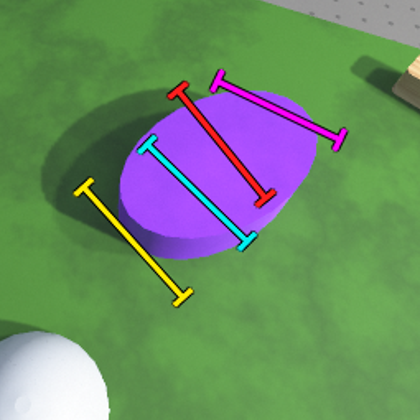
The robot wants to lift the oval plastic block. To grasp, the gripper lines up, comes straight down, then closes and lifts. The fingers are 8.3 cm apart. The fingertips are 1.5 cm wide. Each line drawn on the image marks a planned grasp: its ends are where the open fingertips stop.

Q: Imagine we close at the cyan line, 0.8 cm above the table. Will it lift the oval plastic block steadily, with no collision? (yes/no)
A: yes
